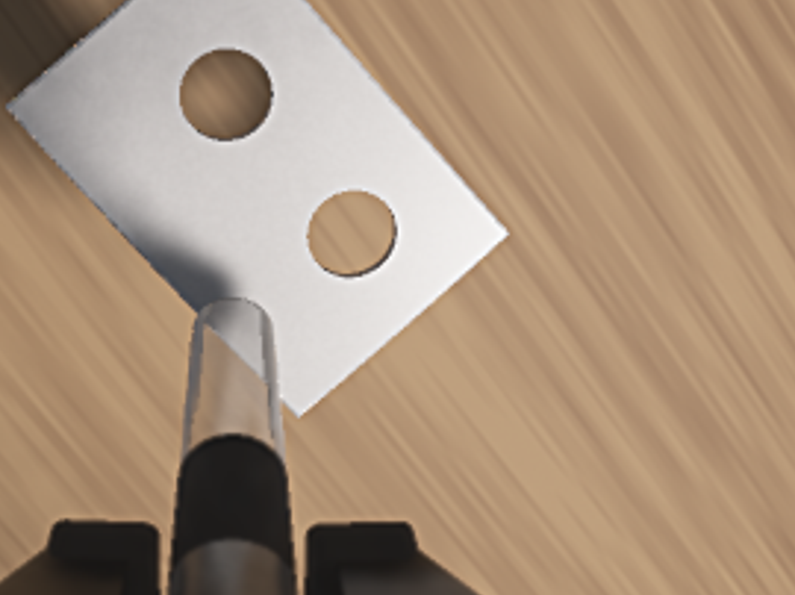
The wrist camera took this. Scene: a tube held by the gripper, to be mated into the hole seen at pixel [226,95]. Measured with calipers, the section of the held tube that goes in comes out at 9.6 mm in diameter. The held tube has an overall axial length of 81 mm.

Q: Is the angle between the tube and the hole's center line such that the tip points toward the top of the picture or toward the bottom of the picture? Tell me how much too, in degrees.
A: Up, 1 deg
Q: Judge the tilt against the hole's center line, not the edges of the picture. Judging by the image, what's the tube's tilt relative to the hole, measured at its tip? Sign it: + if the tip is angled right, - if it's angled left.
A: 6°
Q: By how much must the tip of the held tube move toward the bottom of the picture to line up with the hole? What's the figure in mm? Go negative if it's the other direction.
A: -27
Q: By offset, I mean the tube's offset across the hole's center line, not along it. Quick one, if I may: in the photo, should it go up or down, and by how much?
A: Up, 27 mm
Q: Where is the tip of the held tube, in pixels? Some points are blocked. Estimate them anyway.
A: x=233, y=333
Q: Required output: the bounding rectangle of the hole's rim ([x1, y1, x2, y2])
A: [179, 48, 273, 141]
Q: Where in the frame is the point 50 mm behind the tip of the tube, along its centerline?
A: x=232, y=535
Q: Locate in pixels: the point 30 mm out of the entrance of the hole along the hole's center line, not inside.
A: x=256, y=143
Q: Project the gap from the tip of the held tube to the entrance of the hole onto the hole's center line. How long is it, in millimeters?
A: Can't tell exactly when looking along the axis: about 0 to 15 mm. A look from the side would settle it.
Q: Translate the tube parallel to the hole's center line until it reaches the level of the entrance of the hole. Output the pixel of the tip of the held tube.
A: x=227, y=316
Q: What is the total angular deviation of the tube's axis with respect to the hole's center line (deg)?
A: 6 deg
